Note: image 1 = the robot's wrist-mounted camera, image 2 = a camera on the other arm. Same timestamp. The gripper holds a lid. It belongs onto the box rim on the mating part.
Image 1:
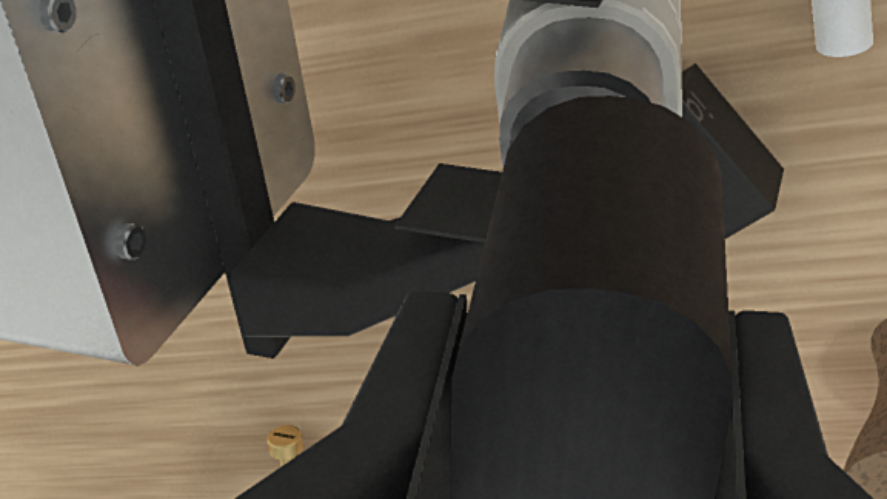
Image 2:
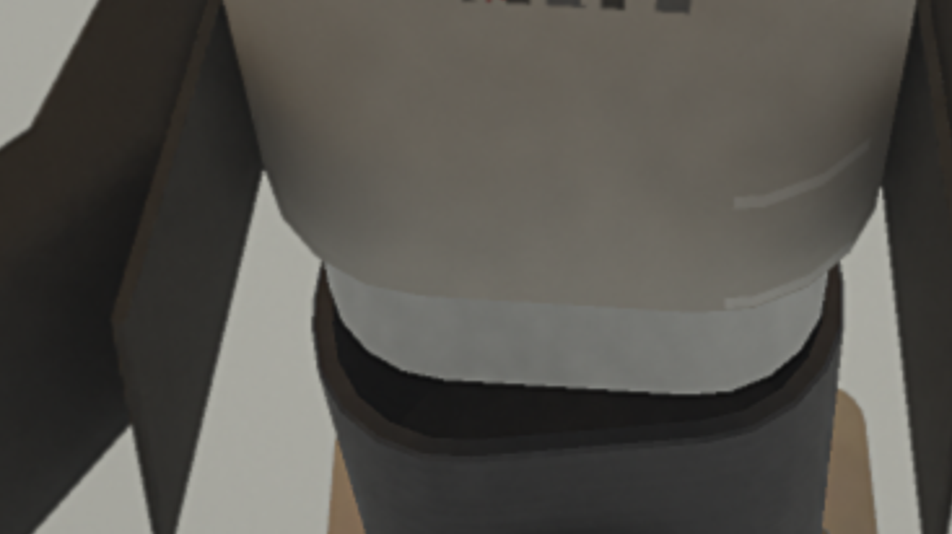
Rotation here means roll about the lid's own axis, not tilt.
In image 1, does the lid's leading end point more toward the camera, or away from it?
away
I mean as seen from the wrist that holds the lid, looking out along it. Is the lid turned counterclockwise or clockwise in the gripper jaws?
clockwise
